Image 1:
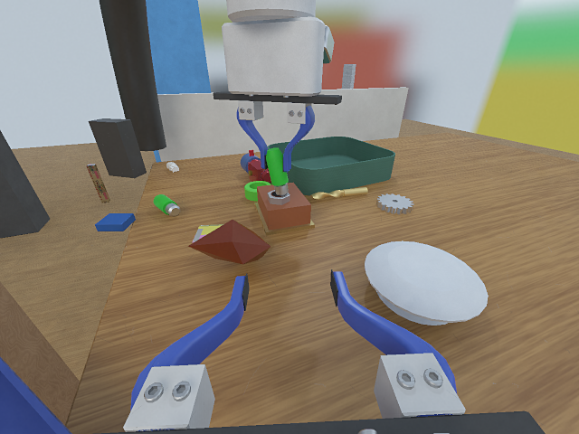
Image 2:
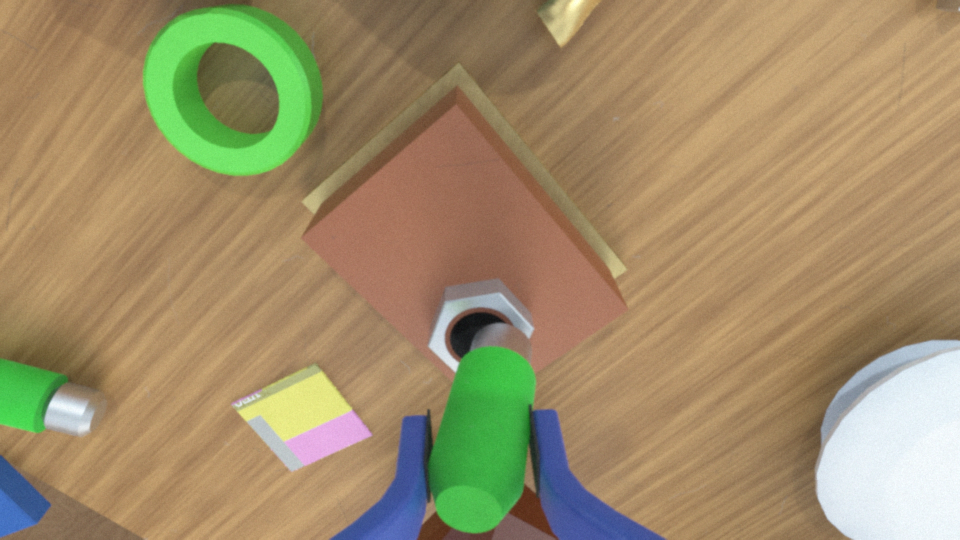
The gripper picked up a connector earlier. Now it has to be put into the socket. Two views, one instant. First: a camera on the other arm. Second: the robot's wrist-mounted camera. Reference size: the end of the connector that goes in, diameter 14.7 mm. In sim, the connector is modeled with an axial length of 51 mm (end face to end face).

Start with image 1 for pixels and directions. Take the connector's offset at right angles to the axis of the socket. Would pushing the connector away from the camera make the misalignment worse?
No
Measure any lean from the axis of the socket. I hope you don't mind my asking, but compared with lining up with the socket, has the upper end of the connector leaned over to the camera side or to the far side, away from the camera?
Far side
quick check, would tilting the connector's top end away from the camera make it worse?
yes
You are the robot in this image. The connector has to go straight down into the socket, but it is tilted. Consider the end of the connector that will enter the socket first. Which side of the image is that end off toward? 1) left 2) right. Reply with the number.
2
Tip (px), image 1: [282, 193]
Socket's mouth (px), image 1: [278, 193]
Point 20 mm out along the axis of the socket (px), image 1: [278, 177]
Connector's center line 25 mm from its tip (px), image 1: [278, 172]
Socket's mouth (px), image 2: [480, 338]
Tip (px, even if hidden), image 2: [503, 343]
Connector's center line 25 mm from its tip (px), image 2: [488, 411]
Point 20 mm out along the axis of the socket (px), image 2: [482, 387]
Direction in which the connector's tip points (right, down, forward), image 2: [0.15, -0.48, 0.86]
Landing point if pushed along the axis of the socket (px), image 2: [502, 341]
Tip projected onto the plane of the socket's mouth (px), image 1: [282, 194]
